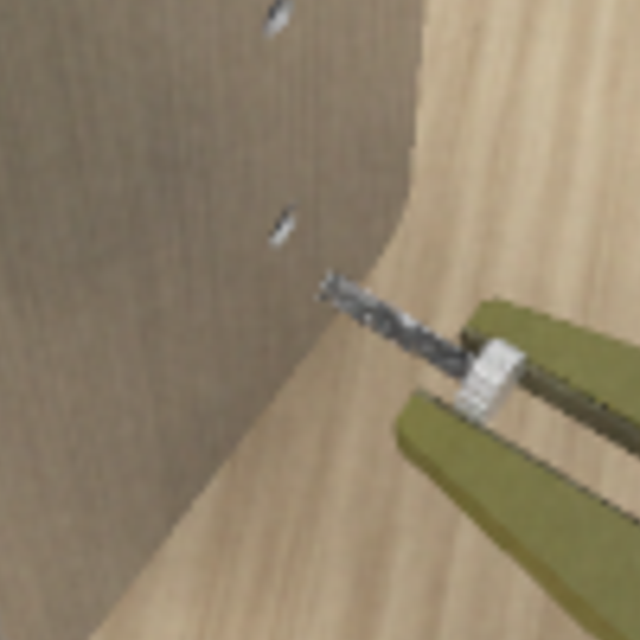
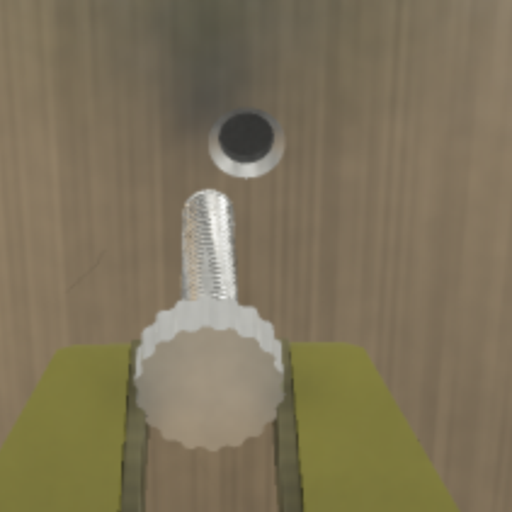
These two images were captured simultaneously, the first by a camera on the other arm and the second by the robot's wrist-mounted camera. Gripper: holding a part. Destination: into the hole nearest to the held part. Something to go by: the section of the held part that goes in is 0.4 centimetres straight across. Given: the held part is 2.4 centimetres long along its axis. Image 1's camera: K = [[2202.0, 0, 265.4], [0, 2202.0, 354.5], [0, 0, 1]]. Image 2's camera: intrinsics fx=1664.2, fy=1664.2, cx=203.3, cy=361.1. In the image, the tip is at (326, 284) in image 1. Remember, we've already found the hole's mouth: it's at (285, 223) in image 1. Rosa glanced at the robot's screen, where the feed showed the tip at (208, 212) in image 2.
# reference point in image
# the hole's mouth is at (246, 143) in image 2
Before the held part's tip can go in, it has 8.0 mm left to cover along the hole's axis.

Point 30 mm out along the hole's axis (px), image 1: (502, 353)
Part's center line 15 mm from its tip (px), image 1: (434, 349)
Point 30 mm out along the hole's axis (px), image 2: (256, 343)
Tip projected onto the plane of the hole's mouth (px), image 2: (208, 165)
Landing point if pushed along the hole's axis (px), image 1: (270, 250)
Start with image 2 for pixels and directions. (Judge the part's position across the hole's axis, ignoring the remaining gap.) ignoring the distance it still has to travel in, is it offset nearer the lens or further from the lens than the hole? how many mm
further from the lens, 2 mm
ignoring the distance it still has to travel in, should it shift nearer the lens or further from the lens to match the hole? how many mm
nearer the lens, 2 mm
